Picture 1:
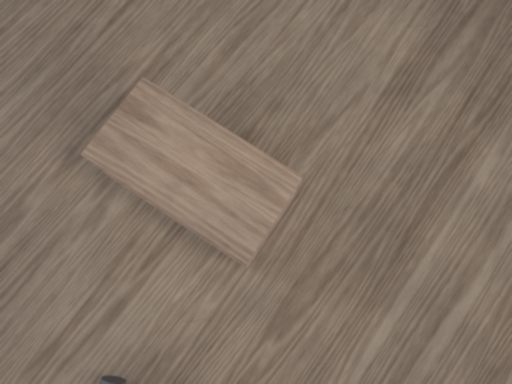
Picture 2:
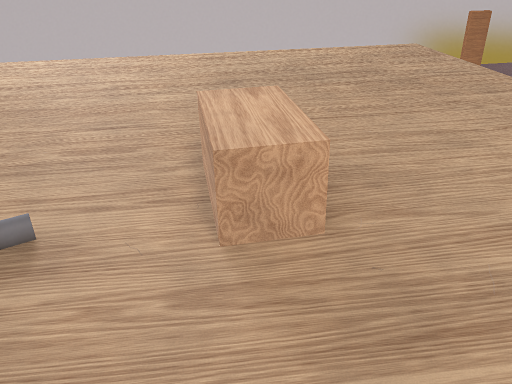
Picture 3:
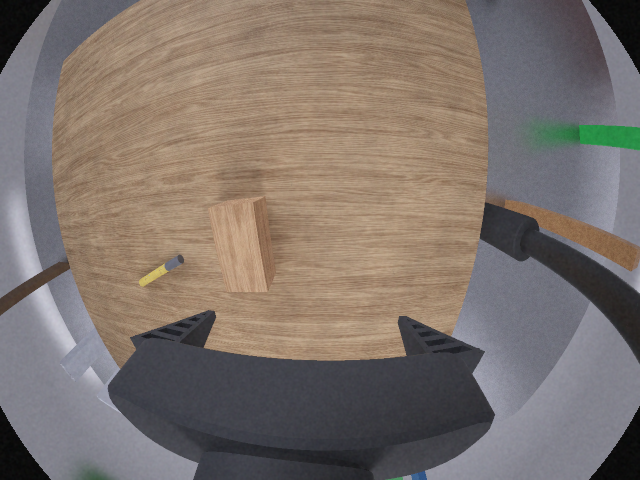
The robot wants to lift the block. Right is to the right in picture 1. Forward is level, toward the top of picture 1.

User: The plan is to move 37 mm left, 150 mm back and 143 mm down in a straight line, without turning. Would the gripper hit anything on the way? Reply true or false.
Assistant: false
